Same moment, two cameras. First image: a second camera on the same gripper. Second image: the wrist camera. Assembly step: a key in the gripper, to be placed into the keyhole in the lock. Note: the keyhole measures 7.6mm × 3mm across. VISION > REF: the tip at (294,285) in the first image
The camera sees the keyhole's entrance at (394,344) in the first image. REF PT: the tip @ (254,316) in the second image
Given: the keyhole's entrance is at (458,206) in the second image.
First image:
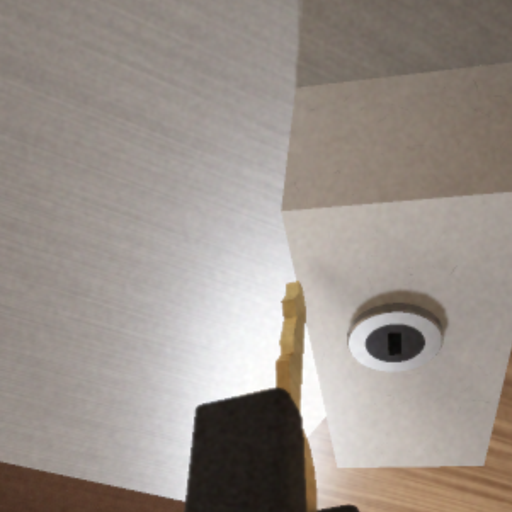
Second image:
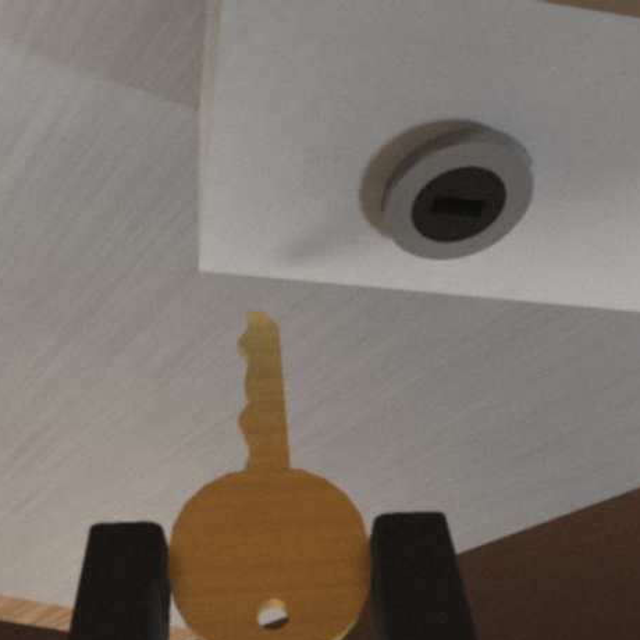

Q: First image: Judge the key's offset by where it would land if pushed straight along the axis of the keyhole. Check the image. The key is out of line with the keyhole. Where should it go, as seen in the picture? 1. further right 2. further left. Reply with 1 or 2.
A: 1
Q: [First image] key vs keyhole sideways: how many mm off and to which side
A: 20.3 mm, left
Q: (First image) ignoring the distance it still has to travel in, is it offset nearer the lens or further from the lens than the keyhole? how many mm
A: nearer the lens, 24.6 mm
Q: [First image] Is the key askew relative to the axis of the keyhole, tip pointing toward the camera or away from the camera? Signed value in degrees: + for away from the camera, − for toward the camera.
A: -1
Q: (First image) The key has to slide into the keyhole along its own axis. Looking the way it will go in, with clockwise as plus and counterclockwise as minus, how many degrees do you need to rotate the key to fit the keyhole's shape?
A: +10°
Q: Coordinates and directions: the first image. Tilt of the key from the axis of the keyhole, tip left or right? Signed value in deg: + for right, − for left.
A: -1
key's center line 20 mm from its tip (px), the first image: (288,378)
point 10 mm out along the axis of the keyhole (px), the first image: (395,381)
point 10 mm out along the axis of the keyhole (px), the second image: (468,261)
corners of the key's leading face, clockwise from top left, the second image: (246,311), (261,310), (261,321), (247,322)
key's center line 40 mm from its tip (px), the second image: (269,560)
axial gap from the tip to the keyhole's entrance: 7.4 mm
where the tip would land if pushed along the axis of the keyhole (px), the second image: (253,278)
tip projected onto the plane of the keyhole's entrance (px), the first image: (297,256)
